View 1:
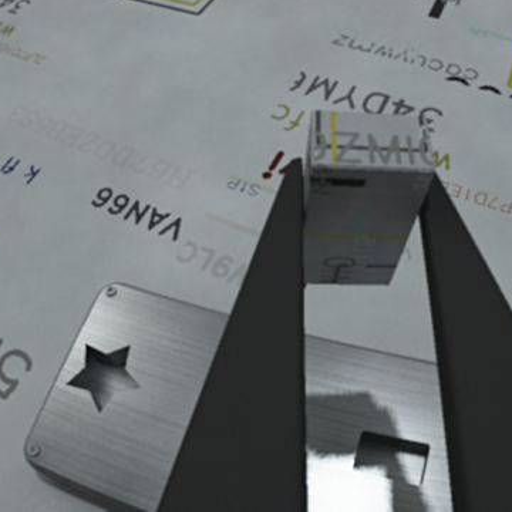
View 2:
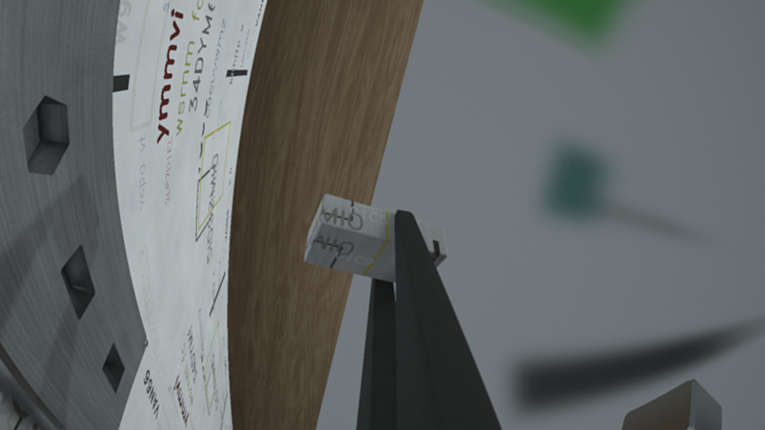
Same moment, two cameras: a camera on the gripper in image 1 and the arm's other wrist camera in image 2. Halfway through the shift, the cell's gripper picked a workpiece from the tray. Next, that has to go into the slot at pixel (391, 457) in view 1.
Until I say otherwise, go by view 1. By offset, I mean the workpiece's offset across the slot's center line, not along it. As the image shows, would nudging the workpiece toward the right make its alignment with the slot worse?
No
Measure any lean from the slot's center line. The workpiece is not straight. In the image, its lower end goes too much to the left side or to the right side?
left
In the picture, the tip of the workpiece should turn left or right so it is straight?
right
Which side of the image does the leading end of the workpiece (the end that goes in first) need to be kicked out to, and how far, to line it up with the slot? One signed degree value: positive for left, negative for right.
-7°
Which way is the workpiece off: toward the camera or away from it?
Away from the camera, 22.5 mm.
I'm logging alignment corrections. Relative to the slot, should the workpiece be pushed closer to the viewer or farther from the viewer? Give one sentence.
It should be pushed closer to the viewer.
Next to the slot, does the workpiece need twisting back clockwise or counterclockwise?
clockwise
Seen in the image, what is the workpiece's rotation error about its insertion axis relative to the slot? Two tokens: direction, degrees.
anticlockwise 17
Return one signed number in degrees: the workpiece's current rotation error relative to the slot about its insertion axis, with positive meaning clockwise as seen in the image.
-17
